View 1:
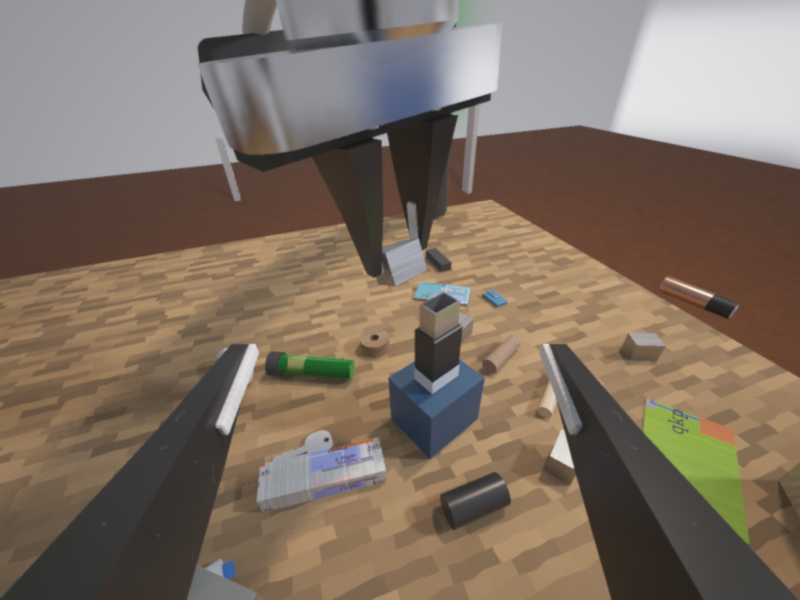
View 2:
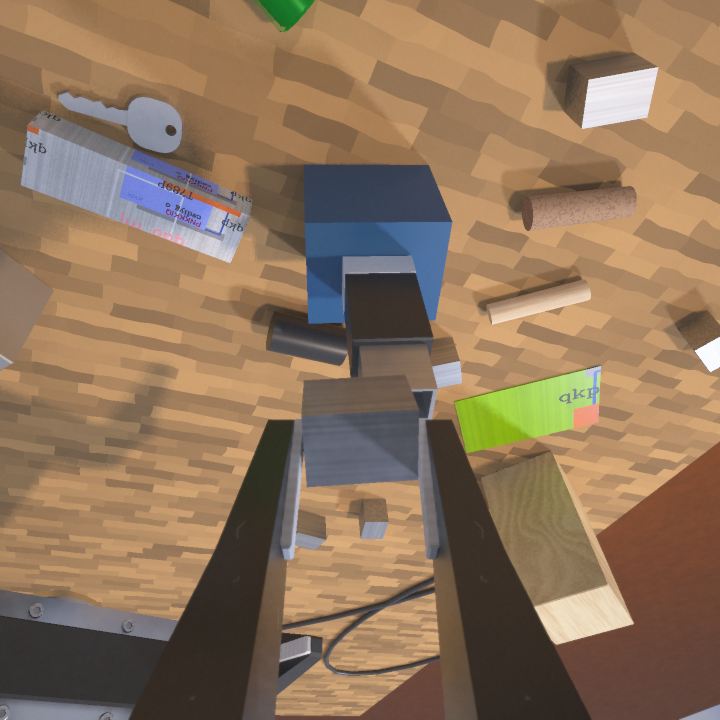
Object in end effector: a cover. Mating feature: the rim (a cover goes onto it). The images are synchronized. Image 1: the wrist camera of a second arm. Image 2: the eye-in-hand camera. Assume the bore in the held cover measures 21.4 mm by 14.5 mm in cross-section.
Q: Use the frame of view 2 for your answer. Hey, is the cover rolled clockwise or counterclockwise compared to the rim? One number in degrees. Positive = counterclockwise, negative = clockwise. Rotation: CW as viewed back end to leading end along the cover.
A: +2
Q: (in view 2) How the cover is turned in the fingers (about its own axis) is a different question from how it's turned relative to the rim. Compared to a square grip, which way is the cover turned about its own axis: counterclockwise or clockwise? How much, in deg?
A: counterclockwise, 2 degrees
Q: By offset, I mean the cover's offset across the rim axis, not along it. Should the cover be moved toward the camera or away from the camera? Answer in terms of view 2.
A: away from the camera
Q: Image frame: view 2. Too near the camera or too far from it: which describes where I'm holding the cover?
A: Too near the camera.
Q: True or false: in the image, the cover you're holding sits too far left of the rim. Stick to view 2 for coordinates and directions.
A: True
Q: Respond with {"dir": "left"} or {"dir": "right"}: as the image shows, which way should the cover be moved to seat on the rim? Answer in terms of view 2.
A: {"dir": "right"}
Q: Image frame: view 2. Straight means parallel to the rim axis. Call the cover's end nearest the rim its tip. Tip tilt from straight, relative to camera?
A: 23° away from the camera.
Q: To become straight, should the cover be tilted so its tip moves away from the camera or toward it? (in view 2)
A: It should be tilted so its tip moves toward the camera.
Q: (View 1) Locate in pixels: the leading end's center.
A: [402, 277]
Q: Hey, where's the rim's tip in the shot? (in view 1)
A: [440, 302]
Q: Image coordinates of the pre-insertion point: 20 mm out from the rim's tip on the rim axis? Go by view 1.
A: [441, 272]
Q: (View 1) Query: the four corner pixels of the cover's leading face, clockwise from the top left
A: [378, 285], [409, 270], [427, 270], [395, 286]
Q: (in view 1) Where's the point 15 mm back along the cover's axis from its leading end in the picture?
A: [395, 252]
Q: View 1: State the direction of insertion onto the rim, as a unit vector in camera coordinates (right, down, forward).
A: [0.03, 0.81, 0.59]
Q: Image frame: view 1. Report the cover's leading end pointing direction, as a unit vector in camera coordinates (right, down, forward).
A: [0.29, 0.91, 0.31]
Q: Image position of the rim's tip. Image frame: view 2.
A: [399, 406]
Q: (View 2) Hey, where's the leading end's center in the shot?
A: [355, 409]
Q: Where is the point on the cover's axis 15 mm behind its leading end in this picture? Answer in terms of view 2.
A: [360, 440]
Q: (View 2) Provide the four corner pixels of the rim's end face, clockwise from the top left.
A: [364, 391], [437, 388], [431, 420], [362, 422]
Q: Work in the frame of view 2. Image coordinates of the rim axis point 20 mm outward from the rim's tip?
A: [410, 465]
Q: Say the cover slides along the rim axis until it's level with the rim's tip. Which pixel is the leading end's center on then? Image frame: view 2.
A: [351, 365]
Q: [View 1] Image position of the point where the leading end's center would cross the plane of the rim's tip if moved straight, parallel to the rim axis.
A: [403, 299]
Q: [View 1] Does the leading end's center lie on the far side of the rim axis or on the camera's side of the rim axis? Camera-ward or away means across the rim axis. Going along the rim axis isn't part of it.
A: far side
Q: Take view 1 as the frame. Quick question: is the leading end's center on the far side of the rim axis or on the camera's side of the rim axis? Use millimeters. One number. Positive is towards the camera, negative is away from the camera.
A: -2.6
